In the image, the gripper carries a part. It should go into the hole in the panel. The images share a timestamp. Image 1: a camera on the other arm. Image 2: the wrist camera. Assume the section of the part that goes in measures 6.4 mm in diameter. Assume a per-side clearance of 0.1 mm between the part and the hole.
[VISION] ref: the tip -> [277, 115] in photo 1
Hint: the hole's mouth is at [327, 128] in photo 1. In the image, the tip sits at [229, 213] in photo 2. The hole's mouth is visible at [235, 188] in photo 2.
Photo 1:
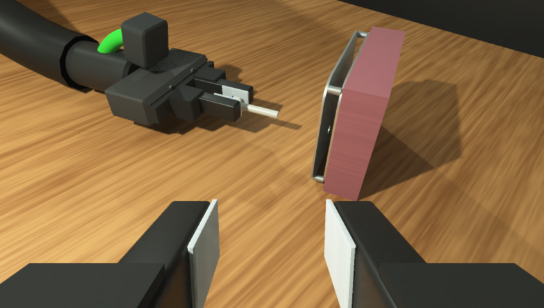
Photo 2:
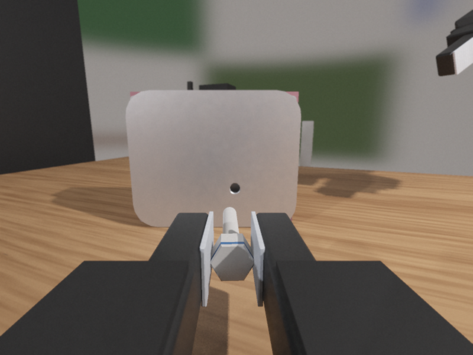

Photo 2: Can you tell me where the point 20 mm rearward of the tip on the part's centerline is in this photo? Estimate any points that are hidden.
[230, 229]
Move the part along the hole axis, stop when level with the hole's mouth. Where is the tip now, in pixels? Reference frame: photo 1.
[327, 127]
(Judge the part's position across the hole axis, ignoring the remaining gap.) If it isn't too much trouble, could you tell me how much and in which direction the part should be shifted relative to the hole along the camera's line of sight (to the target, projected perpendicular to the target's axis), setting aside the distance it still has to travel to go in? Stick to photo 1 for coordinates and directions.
3.1 mm toward the camera
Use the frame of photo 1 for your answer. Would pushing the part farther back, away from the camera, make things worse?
Yes
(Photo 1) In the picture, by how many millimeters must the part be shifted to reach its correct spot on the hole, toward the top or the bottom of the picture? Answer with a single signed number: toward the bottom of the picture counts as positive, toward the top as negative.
+1.1 mm
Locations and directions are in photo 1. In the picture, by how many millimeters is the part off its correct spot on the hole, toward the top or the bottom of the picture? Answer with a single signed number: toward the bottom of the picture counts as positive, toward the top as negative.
-1.1 mm
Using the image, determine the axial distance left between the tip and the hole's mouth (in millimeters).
45.0
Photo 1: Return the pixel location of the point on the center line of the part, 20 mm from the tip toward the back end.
[256, 109]
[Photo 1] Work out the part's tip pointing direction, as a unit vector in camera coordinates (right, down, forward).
[0.94, 0.26, -0.23]
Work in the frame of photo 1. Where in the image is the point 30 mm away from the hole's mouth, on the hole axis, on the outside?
[292, 120]
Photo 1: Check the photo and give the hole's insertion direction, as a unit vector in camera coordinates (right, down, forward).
[0.93, 0.27, -0.27]
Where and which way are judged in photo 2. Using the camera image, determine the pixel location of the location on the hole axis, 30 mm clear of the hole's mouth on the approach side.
[235, 202]
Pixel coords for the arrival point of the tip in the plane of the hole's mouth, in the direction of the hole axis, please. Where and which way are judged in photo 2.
[230, 189]
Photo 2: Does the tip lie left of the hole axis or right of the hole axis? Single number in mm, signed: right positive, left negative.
-3.2
